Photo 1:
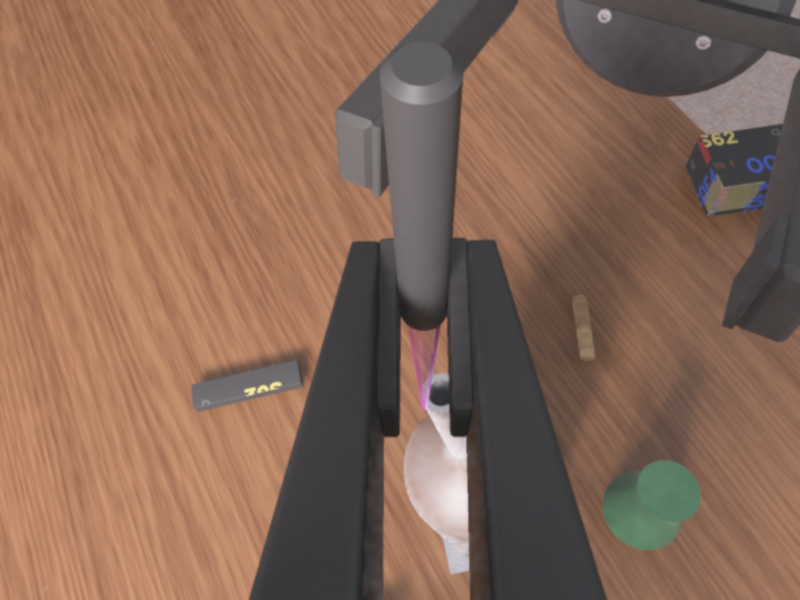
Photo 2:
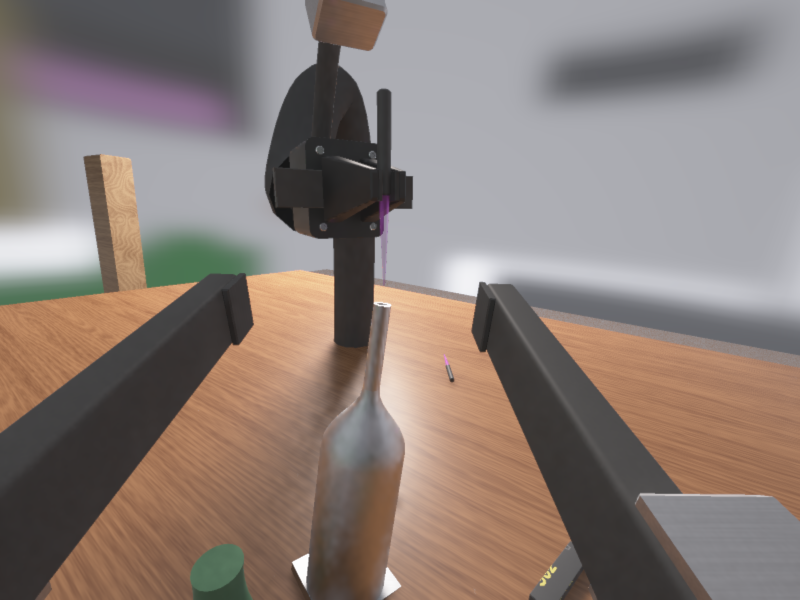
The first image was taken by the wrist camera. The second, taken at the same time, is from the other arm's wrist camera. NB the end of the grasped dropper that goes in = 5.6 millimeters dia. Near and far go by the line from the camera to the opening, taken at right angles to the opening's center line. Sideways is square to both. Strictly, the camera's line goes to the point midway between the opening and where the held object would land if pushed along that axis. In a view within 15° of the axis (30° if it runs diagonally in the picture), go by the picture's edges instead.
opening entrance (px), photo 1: (441, 393)
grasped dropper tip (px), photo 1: (424, 407)
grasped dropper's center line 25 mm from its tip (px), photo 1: (424, 364)
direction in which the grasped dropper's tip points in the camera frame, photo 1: [0.04, 0.45, 0.89]
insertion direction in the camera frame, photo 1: [0.19, 0.43, 0.88]
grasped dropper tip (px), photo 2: (384, 285)
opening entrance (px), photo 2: (382, 304)
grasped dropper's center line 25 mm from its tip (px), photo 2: (384, 238)
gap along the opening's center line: 9 mm
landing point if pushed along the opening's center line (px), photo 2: (381, 302)
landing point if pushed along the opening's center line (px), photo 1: (431, 419)
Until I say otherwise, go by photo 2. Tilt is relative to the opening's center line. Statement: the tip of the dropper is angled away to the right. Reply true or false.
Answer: true
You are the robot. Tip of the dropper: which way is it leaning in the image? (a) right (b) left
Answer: a
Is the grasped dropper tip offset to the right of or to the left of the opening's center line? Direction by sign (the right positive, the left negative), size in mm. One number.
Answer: -1
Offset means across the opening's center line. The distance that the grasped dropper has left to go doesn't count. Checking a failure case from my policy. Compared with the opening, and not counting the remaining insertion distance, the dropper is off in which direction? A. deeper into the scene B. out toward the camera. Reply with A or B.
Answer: A
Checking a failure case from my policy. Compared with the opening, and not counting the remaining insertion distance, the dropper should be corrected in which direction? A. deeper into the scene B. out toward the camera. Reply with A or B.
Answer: B
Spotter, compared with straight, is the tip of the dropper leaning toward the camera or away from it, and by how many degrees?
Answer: Away from the camera, 5°
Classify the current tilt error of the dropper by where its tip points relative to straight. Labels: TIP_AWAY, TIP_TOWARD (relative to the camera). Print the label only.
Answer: TIP_AWAY
